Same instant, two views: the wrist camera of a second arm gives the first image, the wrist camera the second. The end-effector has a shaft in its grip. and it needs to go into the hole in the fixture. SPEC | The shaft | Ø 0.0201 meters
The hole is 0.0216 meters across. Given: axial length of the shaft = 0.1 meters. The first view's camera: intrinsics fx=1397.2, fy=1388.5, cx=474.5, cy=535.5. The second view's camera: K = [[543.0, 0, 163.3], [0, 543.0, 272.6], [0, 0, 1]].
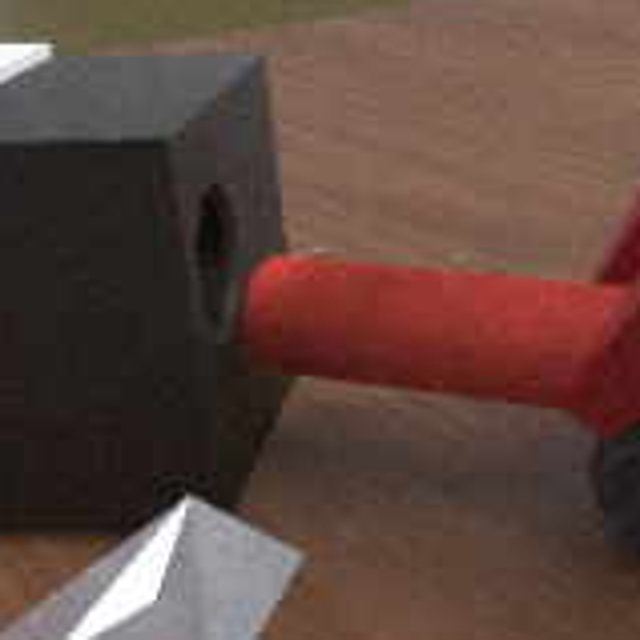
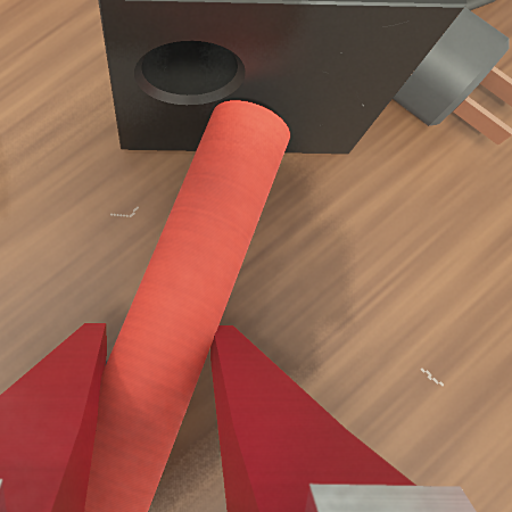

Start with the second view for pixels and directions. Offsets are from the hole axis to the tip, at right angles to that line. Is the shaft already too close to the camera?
No
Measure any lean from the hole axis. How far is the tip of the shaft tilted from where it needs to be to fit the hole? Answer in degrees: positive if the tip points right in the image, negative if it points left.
+21°
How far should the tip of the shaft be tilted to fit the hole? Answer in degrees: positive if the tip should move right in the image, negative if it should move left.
-21°
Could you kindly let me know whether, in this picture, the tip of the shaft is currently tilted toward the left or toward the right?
The tip is tilted toward the right.
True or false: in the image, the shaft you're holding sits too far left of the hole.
False
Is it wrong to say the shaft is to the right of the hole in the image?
No
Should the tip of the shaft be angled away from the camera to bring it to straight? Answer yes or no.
no
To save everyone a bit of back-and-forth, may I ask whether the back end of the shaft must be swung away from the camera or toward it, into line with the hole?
Away
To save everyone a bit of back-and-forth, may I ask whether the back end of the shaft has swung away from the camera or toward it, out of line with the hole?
Toward
